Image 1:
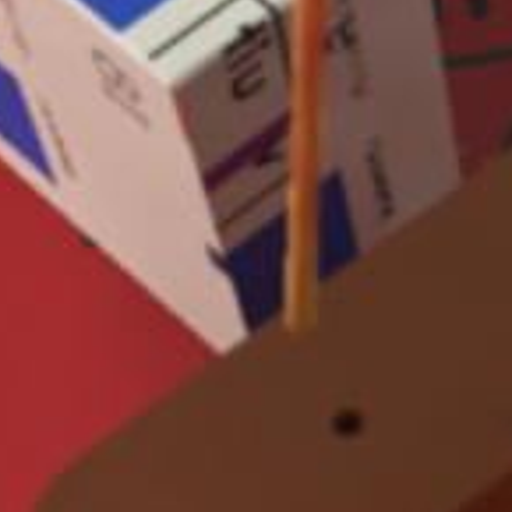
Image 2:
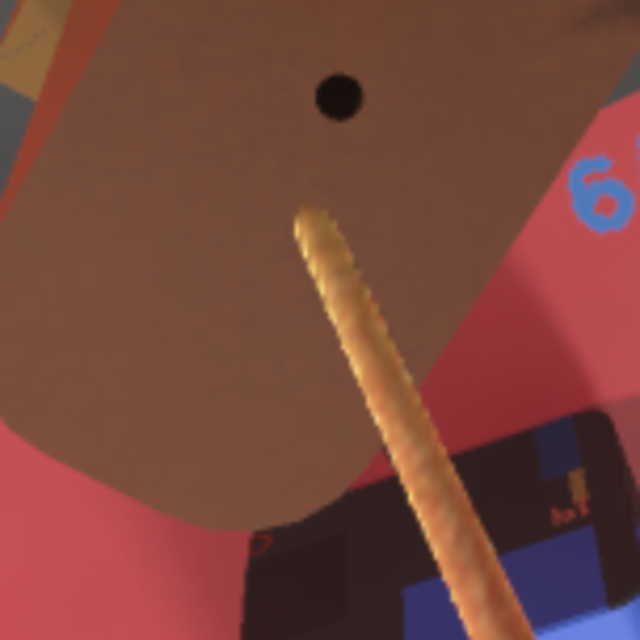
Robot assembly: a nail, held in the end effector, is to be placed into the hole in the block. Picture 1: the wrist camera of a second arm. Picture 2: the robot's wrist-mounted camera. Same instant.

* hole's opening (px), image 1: (348, 422)
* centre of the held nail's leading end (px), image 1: (299, 340)
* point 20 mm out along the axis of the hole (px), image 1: (307, 264)
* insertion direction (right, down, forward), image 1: [0.02, 0.56, 0.83]
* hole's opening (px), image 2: (339, 97)
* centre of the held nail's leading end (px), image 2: (304, 205)
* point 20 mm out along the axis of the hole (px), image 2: (337, 254)
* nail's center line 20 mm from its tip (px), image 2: (394, 402)
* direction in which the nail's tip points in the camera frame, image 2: [-0.18, -0.46, 0.87]
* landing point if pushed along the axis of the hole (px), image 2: (308, 118)
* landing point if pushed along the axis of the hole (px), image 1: (323, 429)

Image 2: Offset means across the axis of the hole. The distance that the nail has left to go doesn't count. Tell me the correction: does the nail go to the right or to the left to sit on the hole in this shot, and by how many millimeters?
To the right, 1.5 millimeters

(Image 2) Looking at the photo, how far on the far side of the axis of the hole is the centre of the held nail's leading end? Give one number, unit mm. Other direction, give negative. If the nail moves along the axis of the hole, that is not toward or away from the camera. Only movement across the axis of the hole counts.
1.1

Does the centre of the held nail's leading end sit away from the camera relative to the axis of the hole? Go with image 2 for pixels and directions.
yes

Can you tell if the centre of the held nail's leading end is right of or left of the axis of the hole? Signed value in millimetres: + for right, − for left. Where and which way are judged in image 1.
-1.8
